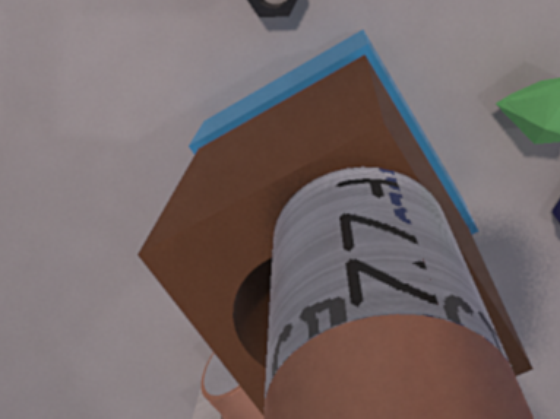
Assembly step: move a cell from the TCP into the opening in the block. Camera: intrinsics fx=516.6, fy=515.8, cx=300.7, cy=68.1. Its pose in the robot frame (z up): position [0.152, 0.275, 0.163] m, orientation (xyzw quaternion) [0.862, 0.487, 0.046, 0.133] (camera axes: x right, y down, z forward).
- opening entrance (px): [312, 318]
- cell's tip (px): [360, 241]
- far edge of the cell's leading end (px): [359, 308]
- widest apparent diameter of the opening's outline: 161 px
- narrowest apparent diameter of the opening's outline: 132 px
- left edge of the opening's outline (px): [232, 317]
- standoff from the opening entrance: 4.4 mm
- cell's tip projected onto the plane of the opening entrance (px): [358, 228]
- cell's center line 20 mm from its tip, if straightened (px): [368, 319]
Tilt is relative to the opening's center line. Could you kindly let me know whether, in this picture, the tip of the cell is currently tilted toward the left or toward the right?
The tip is tilted toward the left.
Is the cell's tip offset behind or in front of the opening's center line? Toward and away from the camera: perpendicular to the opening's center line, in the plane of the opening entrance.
in front
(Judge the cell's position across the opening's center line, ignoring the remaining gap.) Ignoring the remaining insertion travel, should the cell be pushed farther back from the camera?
Yes.
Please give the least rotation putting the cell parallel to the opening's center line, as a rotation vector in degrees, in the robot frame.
[1, -6, 0]
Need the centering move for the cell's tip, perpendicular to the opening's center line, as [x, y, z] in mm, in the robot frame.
[14.0, -19.2, 0.0]
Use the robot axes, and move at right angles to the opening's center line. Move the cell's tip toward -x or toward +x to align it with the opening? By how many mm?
+x, 14.0 mm
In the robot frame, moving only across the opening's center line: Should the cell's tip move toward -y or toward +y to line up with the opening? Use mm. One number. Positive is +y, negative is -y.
-19.2
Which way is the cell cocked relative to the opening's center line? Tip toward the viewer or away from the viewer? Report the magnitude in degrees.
toward, 5°
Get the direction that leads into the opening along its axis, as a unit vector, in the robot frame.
[0.00, 0.00, -1.00]
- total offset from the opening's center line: 23.8 mm
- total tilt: 6°
